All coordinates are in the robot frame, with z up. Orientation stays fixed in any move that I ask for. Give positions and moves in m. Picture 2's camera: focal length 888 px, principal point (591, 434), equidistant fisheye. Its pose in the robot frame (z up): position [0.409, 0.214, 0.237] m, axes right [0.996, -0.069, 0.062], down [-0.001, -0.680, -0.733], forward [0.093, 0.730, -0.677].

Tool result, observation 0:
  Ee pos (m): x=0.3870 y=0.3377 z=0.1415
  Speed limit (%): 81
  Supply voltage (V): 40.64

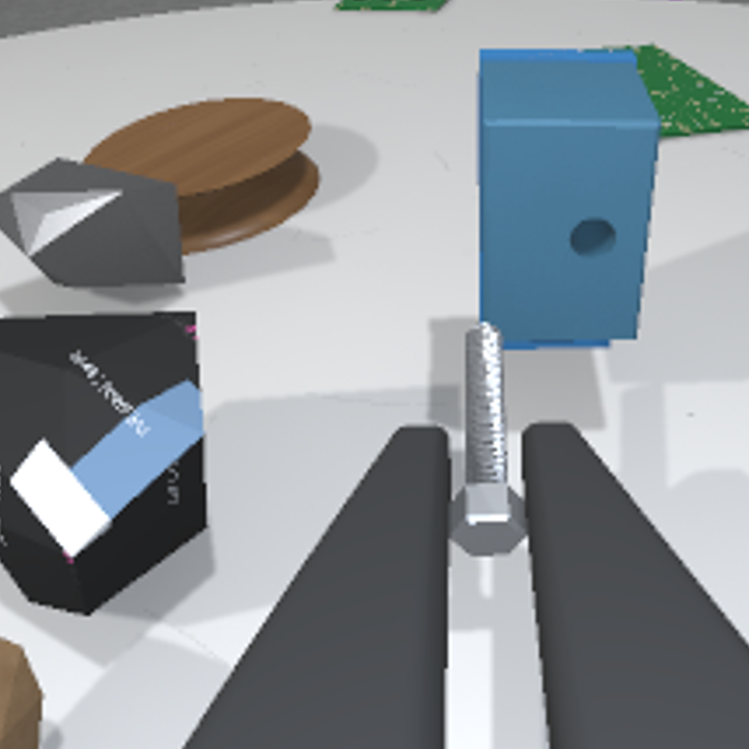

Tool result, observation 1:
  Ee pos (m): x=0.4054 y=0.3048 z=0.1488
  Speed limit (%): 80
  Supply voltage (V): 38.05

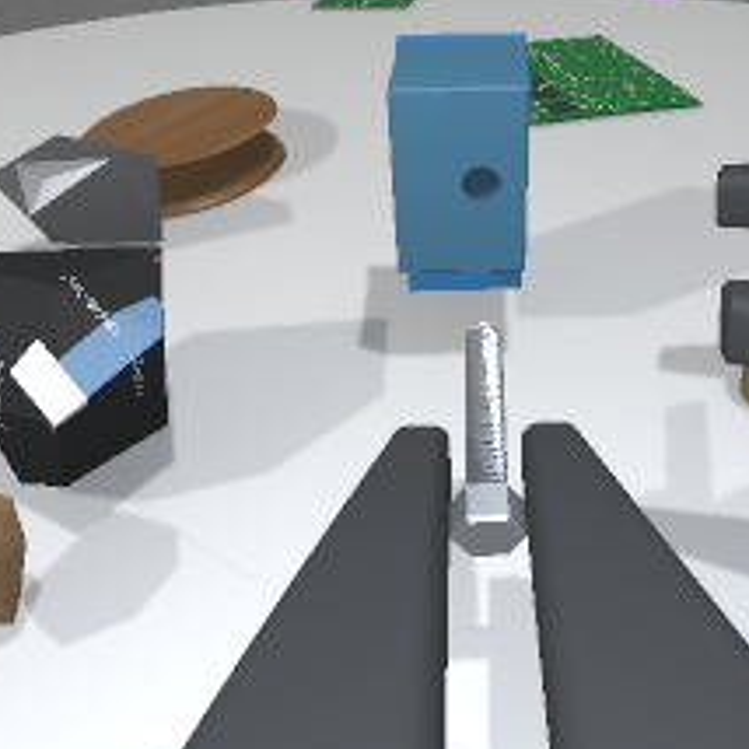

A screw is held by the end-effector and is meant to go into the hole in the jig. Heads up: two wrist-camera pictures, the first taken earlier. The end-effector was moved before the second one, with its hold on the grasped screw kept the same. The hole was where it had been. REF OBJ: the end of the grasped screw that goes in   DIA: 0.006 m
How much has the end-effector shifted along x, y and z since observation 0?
x=0.0184 y=-0.0329 z=0.0073

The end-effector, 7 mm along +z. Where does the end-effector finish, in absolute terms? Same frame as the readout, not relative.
x=0.4054 y=0.3048 z=0.1558

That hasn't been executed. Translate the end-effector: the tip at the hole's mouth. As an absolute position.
x=0.4039 y=0.3430 z=0.1565
